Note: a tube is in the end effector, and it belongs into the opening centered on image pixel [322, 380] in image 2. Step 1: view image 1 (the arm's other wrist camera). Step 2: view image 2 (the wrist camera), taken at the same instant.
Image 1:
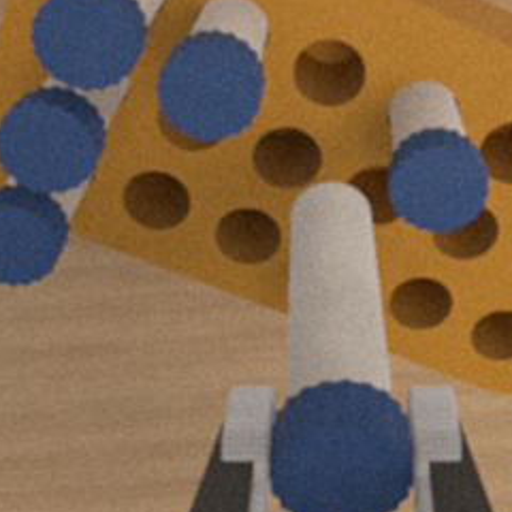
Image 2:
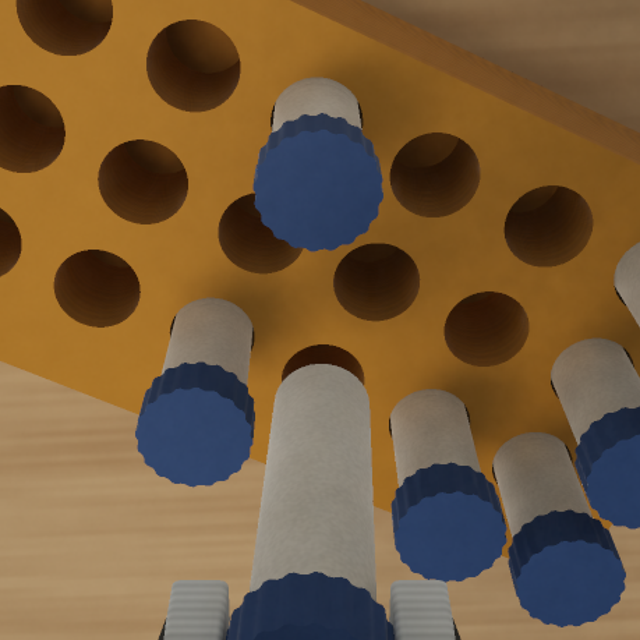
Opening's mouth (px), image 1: (329, 73)
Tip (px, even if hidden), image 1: (330, 213)
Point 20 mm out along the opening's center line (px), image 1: (328, 109)
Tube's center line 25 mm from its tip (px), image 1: (334, 293)
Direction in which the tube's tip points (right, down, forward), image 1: [-0.03, -0.45, 0.89]
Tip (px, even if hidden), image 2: (322, 403)
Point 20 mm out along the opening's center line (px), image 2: (324, 437)
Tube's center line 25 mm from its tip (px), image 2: (317, 490)
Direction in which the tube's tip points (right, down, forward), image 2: [0.03, -0.35, 0.94]
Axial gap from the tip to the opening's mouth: 34.3 mm
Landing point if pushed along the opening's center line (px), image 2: (320, 308)
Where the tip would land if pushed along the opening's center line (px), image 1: (332, 137)
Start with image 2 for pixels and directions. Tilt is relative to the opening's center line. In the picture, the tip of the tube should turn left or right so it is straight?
left
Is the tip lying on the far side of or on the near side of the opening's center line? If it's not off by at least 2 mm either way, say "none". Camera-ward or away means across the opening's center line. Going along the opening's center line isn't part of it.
Near side
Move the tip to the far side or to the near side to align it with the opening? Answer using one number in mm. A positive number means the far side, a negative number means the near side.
16.3
